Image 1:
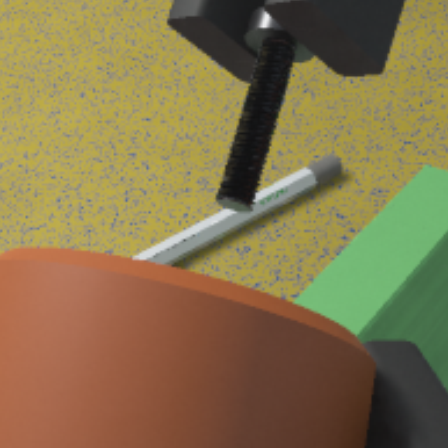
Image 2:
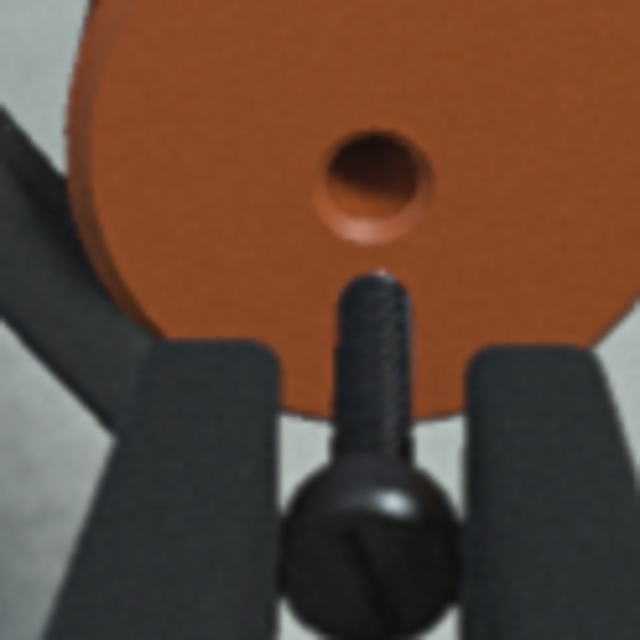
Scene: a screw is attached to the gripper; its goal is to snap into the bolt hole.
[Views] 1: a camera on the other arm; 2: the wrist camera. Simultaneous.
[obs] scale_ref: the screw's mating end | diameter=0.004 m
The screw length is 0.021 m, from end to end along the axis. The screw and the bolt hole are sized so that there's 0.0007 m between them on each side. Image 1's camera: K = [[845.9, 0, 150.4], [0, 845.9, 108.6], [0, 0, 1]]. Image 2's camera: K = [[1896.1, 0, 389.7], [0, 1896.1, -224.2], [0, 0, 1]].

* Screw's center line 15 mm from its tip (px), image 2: (371, 486)
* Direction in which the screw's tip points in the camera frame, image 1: [-0.30, 0.90, -0.32]
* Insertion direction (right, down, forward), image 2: [-0.08, -0.24, 0.97]
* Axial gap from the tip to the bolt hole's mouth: 11.0 mm
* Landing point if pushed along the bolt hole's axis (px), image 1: (210, 316)
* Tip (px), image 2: (374, 304)
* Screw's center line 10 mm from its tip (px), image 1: (259, 115)
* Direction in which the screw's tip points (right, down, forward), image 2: [0.00, -0.26, 0.97]
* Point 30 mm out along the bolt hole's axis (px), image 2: (421, 513)
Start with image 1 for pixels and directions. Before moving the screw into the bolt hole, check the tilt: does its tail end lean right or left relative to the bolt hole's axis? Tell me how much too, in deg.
4° right
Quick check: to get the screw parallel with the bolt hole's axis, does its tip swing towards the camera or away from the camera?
Towards
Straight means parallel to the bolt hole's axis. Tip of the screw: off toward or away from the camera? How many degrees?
Away, 2°
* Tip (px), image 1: (233, 206)
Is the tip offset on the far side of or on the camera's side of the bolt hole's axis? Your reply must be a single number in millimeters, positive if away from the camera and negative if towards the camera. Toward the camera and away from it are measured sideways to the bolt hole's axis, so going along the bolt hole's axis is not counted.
+0.5
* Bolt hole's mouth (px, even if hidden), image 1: (197, 312)
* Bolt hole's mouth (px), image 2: (373, 185)
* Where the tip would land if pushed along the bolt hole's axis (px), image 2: (361, 205)
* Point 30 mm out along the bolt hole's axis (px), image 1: (257, 35)
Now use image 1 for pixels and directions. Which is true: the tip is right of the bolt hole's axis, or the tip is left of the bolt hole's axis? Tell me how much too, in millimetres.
1.3 mm right
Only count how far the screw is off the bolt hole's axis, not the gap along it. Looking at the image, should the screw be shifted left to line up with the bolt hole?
Yes
